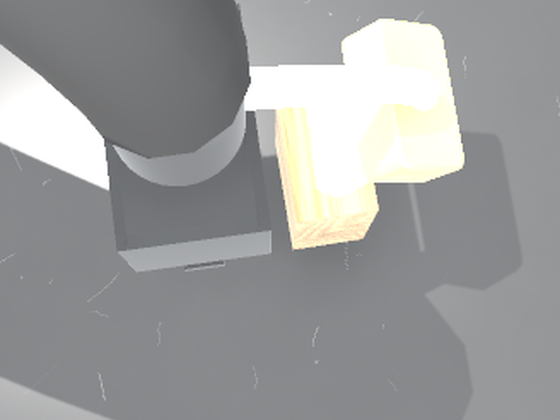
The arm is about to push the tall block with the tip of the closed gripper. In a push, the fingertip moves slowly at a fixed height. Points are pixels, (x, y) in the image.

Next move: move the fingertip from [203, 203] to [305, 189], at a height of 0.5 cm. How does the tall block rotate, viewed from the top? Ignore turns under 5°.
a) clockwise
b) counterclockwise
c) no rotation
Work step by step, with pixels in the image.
In the image, it goes mostly right.
The center of mass is at [322, 172]. Projected to the push's height, it's at [319, 187].
The push's line passes through the center of mass.
Pushing right, through the center of mass, slides it with almost no turn.
Answer: c
